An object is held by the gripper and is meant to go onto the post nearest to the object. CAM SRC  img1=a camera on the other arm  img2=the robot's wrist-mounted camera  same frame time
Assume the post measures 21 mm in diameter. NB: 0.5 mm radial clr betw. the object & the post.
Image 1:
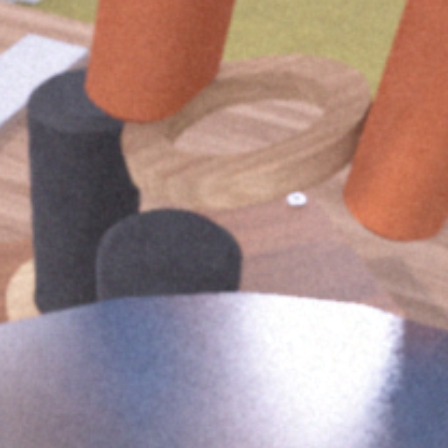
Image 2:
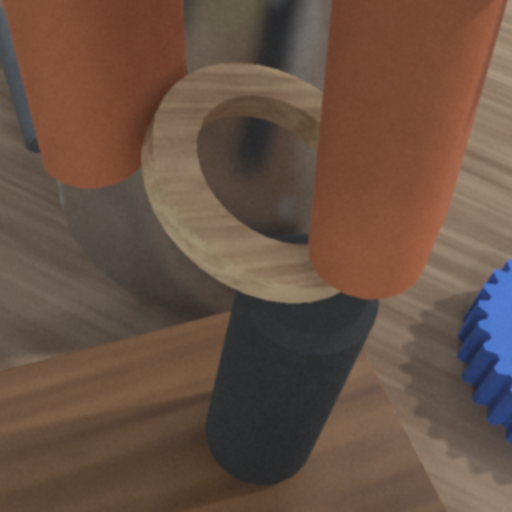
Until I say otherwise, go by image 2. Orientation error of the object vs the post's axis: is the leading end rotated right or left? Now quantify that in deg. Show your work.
Leading end at (265, 185)
10 mm back along its center line: (301, 139)
If it were straight, that would be at (278, 130)
The difference has a component of 24.5 px right
At about 8.48 px/mm, that's 24.5 / 8.48 = 2.9 mm
Its back end leans asin(2.9 / 10) = 17° that way, so its leading end points left
Final answer: left, 17°
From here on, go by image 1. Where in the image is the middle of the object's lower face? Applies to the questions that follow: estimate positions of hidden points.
(251, 139)
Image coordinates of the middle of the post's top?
(170, 243)
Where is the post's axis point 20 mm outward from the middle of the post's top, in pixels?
(177, 124)
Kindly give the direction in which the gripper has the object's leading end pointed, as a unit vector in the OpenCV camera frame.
[0.23, 0.86, 0.46]
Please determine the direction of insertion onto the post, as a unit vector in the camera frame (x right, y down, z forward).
[-0.05, 0.84, 0.54]
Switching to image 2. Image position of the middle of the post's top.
(311, 282)
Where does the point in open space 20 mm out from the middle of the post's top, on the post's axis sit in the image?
(343, 194)
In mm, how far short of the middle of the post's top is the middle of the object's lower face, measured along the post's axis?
18.9 mm
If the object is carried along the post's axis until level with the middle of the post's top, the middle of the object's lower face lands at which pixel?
(245, 270)
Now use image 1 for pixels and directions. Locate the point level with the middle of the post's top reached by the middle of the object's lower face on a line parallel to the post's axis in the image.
(239, 252)
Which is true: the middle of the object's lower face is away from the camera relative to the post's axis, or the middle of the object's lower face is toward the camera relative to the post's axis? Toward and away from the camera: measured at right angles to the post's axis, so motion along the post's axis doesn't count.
toward
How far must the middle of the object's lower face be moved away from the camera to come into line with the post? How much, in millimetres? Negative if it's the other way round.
0.8
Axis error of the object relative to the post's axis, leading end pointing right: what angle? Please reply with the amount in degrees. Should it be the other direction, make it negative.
16
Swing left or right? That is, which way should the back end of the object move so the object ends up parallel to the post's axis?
right
